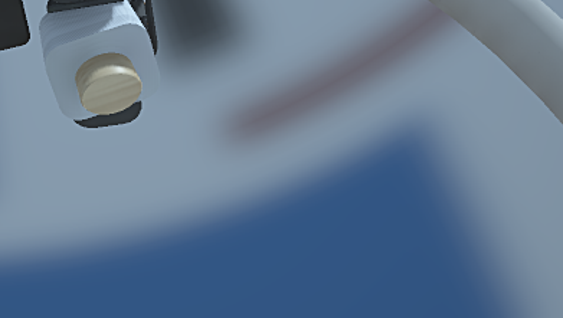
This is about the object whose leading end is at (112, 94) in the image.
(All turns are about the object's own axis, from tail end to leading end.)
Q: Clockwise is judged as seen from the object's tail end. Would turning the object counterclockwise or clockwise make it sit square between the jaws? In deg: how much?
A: counterclockwise, 6°

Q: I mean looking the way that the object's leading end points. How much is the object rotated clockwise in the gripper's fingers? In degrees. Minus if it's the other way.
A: 6

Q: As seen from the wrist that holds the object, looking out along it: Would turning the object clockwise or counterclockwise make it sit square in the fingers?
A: counterclockwise

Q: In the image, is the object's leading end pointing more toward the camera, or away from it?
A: toward
